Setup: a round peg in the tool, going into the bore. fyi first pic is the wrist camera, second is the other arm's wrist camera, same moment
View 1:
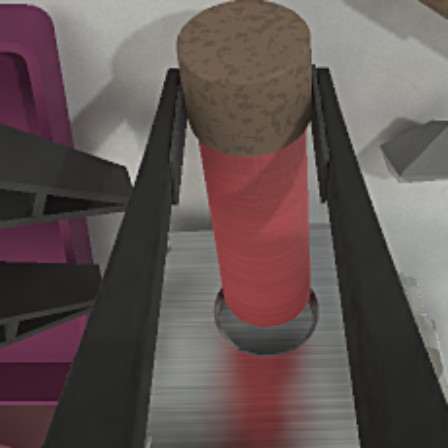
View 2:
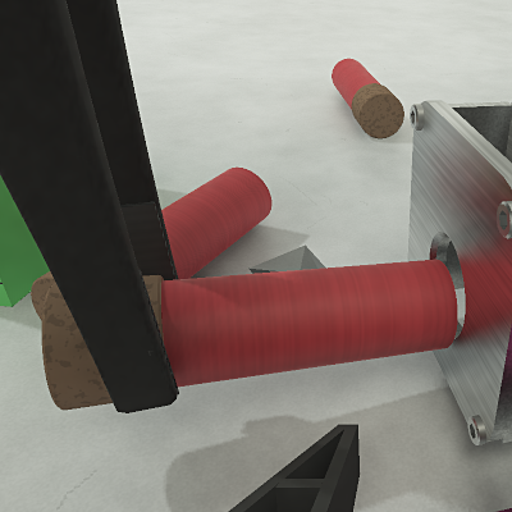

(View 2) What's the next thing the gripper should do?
Swing the round peg's back end 5° away from the camera, pivoting on its tip. Move the round peg 4.4 mm up in the image and 3.8 mm toward the camera. Then guide it straight in.
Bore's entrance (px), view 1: (266, 308)
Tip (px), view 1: (266, 286)
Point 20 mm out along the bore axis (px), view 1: (265, 256)
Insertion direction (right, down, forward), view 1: [0.02, 0.82, 0.58]
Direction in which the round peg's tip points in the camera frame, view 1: [0.07, 0.77, 0.64]
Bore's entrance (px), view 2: (445, 285)
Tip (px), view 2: (439, 303)
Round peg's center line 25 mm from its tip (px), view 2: (342, 314)
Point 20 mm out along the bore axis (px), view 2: (366, 295)
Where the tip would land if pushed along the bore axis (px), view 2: (443, 303)
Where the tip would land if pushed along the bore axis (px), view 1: (267, 289)
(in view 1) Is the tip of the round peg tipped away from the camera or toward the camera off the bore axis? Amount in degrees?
Away, 5°
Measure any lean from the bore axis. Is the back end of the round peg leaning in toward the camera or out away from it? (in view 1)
toward
